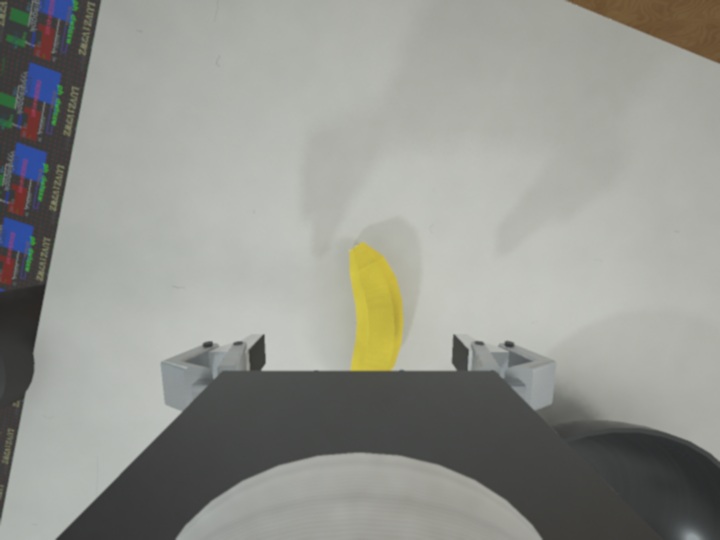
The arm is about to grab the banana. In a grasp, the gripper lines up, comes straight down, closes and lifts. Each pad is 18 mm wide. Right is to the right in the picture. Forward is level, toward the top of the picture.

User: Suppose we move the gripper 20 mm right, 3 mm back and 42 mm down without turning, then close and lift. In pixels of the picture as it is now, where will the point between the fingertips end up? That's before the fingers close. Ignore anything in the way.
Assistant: (386, 328)

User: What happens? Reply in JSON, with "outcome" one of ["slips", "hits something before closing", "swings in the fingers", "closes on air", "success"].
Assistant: {"outcome": "success"}

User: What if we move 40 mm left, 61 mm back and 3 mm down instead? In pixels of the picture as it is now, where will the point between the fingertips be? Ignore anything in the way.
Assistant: (295, 439)

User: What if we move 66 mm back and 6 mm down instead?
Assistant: (359, 444)

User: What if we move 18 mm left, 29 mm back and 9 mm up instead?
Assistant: (326, 404)

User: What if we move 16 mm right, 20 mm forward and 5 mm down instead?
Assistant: (385, 313)

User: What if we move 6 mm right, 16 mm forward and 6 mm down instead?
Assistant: (368, 318)

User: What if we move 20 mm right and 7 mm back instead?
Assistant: (393, 359)

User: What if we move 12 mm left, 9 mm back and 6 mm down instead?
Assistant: (339, 357)
